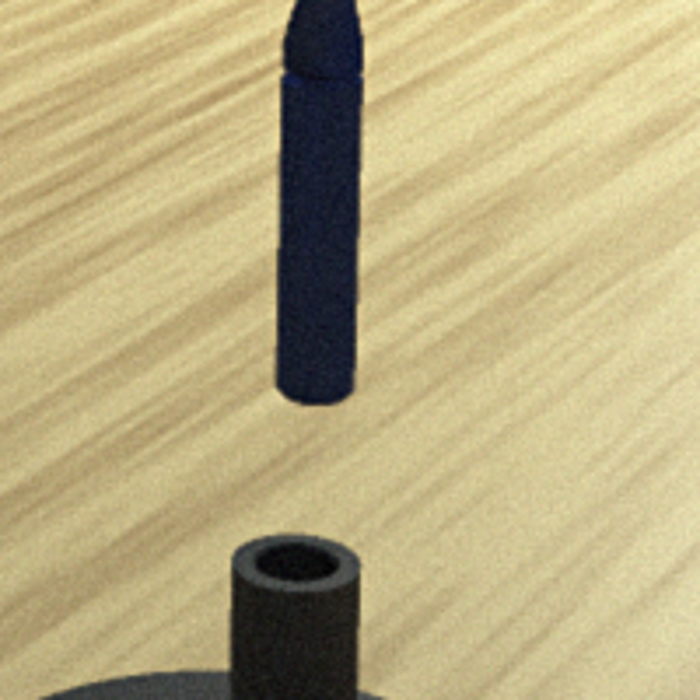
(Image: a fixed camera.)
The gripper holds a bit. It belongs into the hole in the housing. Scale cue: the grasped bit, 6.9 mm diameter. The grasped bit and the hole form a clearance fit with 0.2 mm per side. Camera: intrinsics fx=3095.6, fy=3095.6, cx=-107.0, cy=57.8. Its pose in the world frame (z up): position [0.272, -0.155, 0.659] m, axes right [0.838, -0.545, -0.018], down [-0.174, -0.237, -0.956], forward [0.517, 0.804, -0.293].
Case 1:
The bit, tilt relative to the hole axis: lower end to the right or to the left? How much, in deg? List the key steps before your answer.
Lower end at [315, 394]
30 mm back along its center line: [322, 62]
If it were straight, that would be at [323, 62]
The difference has a component of 0.7 px to the left
At about 12.07 px/mm, that's 0.7 / 12.07 = 0.1 mm
Its top leans asin(0.1 / 30) = 0° that way
=> 0°
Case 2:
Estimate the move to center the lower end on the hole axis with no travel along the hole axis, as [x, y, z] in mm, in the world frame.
[1.1, 3.3, 0.0]
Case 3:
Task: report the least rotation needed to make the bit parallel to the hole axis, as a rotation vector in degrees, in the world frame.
[0, 0, 0]
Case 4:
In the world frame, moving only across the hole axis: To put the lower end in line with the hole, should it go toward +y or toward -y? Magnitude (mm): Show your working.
Move to the right ≈ -1.3 mm, along [0.76, -0.65, 0.00]
Move further from the camera ≈ 3.2 mm, along [0.65, 0.76, 0.00]
y: -1.3 × -0.65 + 3.2 × 0.76 = 3.3 mm
=> +y, 3.3 mm
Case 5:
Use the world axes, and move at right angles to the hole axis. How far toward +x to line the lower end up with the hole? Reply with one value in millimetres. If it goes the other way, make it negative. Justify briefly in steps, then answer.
Move to the right ≈ -1.3 mm, along [0.76, -0.65, 0.00]
Move further from the camera ≈ 3.2 mm, along [0.65, 0.76, 0.00]
x: -1.3 × 0.76 + 3.2 × 0.65 = 1.1 mm
=> 1.1
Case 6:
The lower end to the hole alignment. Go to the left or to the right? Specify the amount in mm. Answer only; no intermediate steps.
left, 1.3 mm
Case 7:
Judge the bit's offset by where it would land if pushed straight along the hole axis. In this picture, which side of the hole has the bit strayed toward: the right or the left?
It has strayed toward the right.
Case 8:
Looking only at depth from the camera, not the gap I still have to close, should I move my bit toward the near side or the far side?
Toward the far side.
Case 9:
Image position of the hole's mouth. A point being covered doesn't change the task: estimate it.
[296, 562]
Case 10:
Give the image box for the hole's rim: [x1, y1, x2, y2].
[255, 544, 337, 580]
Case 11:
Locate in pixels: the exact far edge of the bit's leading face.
[315, 381]
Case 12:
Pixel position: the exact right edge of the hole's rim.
[337, 564]
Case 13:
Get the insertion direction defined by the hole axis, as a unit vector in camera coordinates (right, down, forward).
[0.02, 0.96, 0.29]
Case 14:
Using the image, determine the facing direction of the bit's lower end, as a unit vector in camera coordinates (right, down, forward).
[0.02, 0.96, 0.29]
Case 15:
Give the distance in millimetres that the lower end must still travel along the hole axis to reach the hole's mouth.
17.7 mm
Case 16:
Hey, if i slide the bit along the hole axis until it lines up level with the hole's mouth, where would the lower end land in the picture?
[310, 579]
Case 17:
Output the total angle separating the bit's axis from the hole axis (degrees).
0°
